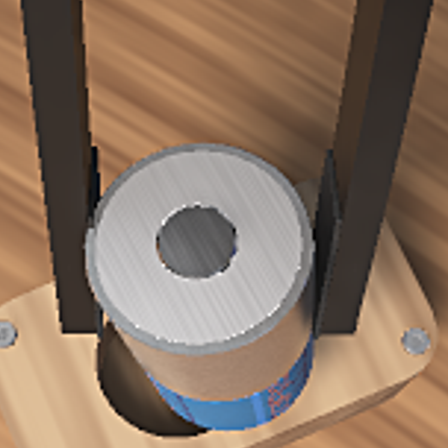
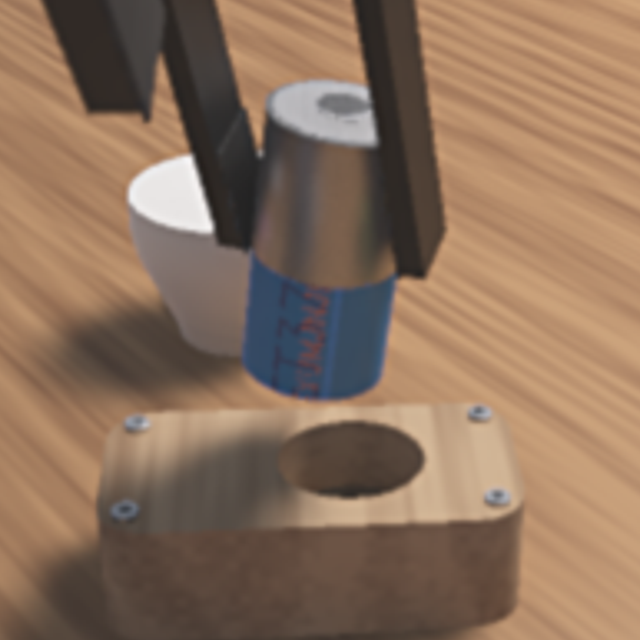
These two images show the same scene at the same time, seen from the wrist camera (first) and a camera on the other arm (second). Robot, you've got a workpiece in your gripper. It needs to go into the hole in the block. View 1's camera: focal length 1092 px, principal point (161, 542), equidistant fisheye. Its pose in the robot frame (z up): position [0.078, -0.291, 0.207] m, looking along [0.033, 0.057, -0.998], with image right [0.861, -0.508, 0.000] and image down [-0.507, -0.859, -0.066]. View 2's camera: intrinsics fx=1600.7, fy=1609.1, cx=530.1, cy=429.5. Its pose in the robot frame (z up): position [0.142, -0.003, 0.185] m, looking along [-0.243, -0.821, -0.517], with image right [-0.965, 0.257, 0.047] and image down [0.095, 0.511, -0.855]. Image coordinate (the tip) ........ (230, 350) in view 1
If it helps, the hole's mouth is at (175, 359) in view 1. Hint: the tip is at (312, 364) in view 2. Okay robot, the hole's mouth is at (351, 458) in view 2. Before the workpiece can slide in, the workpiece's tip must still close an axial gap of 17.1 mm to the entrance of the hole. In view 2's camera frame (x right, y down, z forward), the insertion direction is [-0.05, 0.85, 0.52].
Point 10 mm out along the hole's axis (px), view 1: (176, 345)
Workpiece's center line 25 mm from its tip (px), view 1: (216, 306)
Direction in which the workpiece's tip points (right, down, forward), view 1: [0.14, 0.07, 0.99]
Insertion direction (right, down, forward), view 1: [0.00, 0.07, 1.00]
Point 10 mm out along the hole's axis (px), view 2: (350, 412)
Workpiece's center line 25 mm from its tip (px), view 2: (327, 243)
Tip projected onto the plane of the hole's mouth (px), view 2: (314, 443)
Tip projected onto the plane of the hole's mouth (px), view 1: (224, 374)

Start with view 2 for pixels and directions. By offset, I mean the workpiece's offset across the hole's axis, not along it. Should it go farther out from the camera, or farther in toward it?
Farther in toward the camera, 5.5 mm.

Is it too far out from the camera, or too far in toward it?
Too far out from the camera, 5.5 mm.

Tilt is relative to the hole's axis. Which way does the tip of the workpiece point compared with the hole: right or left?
Left

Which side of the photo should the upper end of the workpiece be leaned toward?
The left.

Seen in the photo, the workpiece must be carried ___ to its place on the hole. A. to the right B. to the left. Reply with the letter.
A

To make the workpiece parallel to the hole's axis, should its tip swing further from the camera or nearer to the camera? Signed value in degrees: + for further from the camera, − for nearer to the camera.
-3

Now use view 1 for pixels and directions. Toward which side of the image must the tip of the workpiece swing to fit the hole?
Left

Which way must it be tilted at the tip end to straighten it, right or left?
left

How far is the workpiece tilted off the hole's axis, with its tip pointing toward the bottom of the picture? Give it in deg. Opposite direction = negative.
0
